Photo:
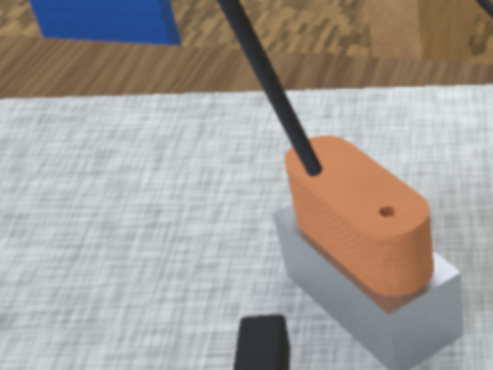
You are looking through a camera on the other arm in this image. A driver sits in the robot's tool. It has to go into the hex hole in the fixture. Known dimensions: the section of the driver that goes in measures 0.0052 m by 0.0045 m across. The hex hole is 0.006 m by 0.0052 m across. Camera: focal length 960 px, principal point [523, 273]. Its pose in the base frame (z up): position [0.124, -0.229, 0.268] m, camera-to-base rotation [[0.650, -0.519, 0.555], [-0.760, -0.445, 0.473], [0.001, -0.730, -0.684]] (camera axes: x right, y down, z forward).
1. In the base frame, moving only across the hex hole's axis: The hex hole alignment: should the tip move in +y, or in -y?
-y
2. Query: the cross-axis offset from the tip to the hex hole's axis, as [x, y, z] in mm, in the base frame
[19.0, -8.0, 0.0]
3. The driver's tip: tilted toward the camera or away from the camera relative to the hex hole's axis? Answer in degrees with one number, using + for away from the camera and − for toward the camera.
6
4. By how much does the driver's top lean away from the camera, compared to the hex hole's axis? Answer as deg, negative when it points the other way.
-6
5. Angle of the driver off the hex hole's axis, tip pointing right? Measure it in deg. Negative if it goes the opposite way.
12
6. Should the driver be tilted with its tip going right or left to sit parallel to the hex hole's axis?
Left
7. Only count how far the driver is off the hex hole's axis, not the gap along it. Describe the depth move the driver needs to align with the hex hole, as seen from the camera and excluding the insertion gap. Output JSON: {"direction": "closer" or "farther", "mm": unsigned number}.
{"direction": "farther", "mm": 5}
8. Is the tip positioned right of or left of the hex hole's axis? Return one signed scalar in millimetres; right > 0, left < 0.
-20
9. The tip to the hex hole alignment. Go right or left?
Right
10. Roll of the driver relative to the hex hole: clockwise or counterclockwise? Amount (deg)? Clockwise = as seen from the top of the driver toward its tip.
Hard to tell from this view: probably between 8 degrees clockwise and 33 degrees counterclockwise. I'd look again from closer, or from another side.
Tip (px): [315, 171]
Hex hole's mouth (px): [388, 210]
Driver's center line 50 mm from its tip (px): [247, 37]
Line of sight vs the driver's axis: 49 degrees
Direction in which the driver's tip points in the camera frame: [0.18, 0.61, 0.77]
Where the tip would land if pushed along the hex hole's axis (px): [325, 229]
